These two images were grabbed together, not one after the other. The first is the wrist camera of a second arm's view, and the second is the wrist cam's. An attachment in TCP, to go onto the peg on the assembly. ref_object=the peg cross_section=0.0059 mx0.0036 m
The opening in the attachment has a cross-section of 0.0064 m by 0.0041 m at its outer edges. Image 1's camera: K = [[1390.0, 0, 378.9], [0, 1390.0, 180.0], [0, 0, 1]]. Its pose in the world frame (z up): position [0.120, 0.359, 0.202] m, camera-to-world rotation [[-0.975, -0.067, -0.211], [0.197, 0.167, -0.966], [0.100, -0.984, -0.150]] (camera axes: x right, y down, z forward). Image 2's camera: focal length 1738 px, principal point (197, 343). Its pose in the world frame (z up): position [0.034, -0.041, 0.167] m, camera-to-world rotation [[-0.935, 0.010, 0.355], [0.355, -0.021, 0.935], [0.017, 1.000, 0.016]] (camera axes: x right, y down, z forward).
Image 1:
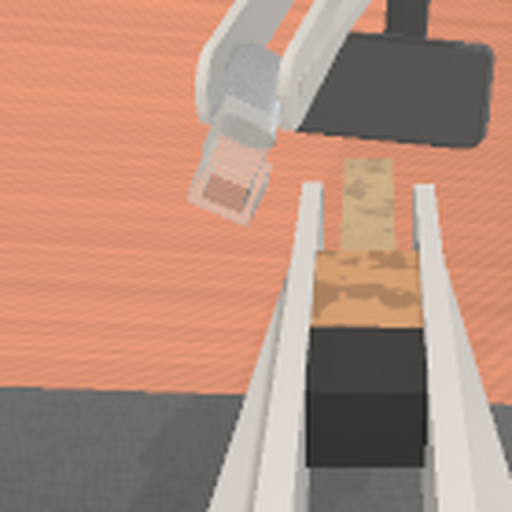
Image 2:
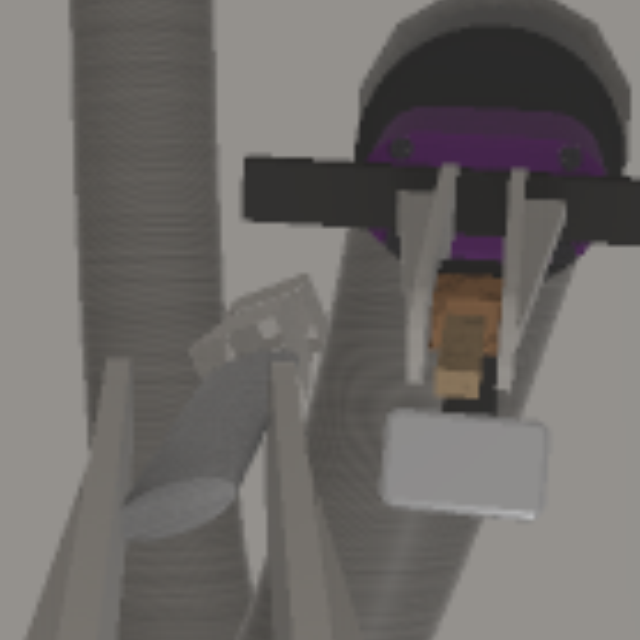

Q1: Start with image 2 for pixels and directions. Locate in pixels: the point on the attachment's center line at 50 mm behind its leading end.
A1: (209, 444)

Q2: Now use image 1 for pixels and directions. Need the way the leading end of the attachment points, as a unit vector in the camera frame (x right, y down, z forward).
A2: [0.00, 0.38, -0.93]

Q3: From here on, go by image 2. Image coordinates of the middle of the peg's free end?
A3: (457, 384)

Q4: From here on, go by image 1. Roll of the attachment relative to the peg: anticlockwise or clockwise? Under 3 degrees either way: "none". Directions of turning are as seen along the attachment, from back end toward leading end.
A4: Anticlockwise

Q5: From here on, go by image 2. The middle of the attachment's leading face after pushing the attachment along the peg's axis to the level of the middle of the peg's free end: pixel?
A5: (308, 268)

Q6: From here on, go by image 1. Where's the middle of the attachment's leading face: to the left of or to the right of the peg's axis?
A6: Left

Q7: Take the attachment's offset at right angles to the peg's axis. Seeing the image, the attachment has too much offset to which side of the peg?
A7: The left

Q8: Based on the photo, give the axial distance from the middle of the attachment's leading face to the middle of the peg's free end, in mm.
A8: 26.3 mm

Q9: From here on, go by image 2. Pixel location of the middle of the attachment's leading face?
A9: (281, 315)

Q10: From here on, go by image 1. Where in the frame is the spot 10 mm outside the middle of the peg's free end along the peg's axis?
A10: (368, 143)

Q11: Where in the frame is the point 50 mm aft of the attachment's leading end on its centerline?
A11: (253, 86)

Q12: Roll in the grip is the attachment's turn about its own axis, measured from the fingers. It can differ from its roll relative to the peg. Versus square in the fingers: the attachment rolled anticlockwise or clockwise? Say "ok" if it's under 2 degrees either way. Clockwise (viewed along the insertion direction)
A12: Anticlockwise

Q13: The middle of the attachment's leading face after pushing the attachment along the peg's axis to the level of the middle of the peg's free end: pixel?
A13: (206, 273)

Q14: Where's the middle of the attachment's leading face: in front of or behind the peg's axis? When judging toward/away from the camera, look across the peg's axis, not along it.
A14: Behind

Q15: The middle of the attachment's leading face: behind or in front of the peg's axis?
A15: Behind

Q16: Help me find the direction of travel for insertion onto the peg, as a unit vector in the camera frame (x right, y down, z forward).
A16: [0.00, 0.38, -0.93]

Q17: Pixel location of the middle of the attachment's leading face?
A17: (226, 193)

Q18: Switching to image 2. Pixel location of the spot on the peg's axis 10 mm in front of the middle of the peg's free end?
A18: (454, 405)

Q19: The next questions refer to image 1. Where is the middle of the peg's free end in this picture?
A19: (368, 171)

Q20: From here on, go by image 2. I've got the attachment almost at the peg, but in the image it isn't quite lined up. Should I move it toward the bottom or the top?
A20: bottom

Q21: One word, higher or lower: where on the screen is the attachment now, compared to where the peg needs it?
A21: higher
